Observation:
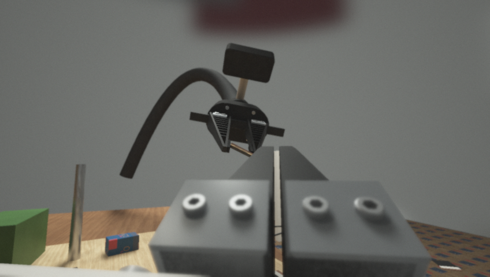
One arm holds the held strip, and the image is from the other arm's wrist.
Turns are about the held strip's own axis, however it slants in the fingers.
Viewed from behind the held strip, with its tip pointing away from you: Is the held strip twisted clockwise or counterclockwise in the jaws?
Counterclockwise
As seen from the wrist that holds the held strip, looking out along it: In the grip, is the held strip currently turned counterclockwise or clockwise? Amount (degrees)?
Counterclockwise, 17 degrees
